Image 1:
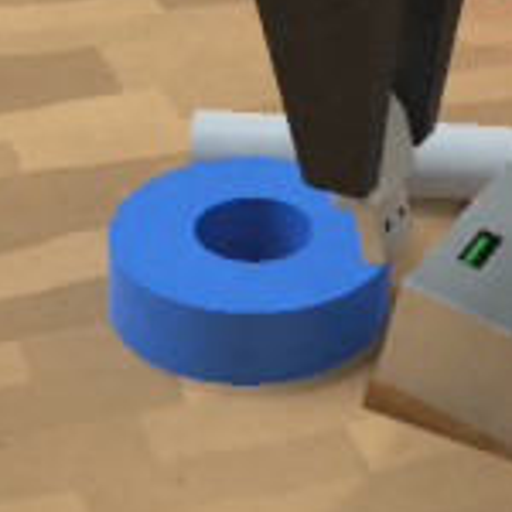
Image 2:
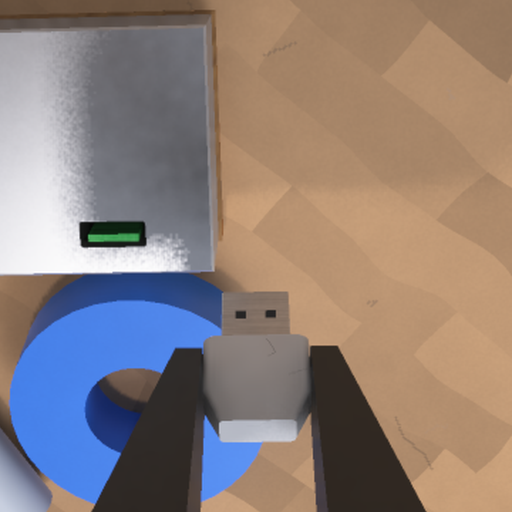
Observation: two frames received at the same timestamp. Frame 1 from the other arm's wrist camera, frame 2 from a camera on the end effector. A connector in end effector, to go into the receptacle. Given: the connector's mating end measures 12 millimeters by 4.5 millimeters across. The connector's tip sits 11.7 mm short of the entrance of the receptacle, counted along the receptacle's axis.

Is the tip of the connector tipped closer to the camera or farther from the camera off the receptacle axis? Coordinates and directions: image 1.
closer
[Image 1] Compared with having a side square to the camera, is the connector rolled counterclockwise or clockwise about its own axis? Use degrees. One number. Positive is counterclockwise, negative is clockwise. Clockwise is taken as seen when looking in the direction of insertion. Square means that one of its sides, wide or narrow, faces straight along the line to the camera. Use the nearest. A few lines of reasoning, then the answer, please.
Across its tip, its midline runs from [379, 247] to [401, 247]
Square to the camera, that would run from [378, 250] to [402, 244]
So it's rolled about 33° clockwise
So: -33
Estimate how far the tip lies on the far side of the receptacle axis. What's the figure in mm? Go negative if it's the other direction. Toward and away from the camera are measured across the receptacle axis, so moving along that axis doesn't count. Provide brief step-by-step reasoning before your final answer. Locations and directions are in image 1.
Image 1: tip at [390, 247], receptacle at [480, 248]
Image 2: tip at [255, 299], receptacle at [112, 234]
Let g be the gap along the axis, d the offset away from image 1's camera, and s the offset to the right in image 1
s ≈ -16.2 mm
In image 1 it looks -4.4 mm out along the axis: 0.81 g + 0.58 d + 0.02 s = -4.4
In image 2 it looks 28.1 mm across the axis (right is positive): -0.73 d - 0.69 s = 28.1
Solving: g = 11.6 mm, d = -23.2 mm
So: -23.2
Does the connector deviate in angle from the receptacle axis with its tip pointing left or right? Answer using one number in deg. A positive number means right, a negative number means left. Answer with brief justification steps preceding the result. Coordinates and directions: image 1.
Tip at [390, 247]
10 mm back along its center line: [378, 196]
If it were straight, that would be at [402, 202]
The difference has a component of 25.1 px left
At about 5.68 px/mm, that's 25.1 / 5.68 = 4.4 mm
Its tail end leans asin(4.4 / 10) = 26° that way, so its tip points right
So: 26
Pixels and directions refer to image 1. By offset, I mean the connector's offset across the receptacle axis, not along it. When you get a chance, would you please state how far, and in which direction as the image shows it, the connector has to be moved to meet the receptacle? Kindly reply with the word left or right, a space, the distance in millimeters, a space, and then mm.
right 16.2 mm
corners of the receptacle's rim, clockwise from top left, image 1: [481, 228], [504, 238], [479, 270], [455, 259]
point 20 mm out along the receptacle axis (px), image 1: [505, 165]
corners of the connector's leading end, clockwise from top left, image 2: [221, 291], [288, 290], [288, 307], [222, 308]
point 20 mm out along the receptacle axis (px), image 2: [97, 267]
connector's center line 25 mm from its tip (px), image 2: [257, 410]
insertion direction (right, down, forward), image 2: [0.02, -0.37, 0.93]
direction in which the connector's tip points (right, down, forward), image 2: [0.00, -0.76, 0.65]
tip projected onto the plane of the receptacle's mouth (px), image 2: [255, 278]
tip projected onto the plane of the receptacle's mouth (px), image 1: [376, 298]
